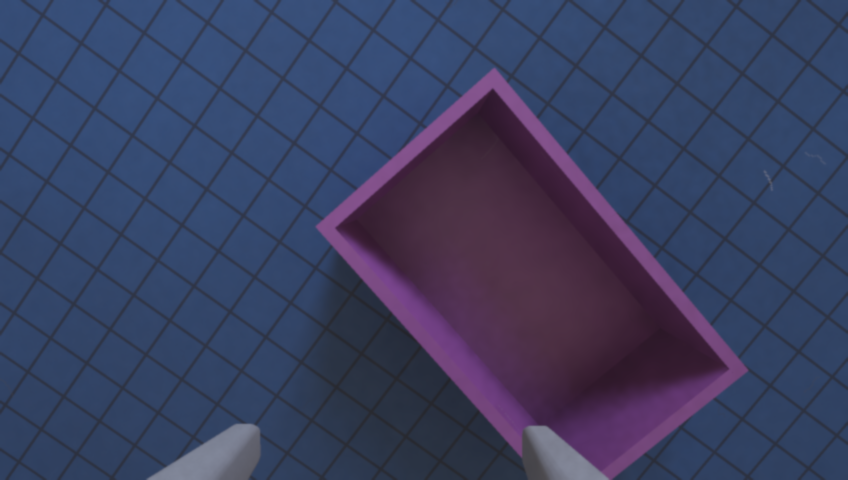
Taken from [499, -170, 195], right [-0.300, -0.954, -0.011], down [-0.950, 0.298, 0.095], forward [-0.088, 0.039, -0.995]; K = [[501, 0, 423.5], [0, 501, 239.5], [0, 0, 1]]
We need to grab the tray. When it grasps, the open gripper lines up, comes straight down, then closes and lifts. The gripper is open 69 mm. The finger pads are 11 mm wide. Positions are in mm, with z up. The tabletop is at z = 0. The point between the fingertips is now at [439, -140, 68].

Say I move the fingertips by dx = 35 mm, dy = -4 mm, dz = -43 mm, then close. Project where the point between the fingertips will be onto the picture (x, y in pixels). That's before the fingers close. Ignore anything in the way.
[380, 282]

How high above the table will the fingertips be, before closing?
25 mm

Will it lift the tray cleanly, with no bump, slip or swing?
Yes
